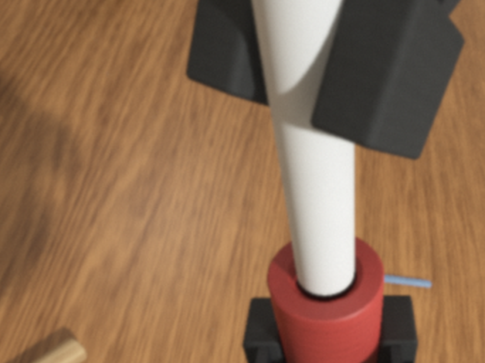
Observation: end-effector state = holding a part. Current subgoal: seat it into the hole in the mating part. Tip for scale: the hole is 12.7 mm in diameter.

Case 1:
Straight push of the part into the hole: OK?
Yes. It's lined up and straight, so guide it straight in.
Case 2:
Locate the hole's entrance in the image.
[325, 272]
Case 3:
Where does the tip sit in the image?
[325, 272]
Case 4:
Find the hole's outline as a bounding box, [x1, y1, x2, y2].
[293, 248, 357, 298]
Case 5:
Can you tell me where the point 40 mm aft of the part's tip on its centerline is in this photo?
[308, 67]
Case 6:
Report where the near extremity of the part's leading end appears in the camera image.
[327, 294]
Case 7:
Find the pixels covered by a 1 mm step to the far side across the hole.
3.9
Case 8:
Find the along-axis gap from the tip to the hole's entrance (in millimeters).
0.2 mm
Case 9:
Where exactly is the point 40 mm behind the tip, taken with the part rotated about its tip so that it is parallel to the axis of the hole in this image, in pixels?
[308, 67]
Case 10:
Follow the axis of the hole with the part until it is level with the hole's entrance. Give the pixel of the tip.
[325, 272]
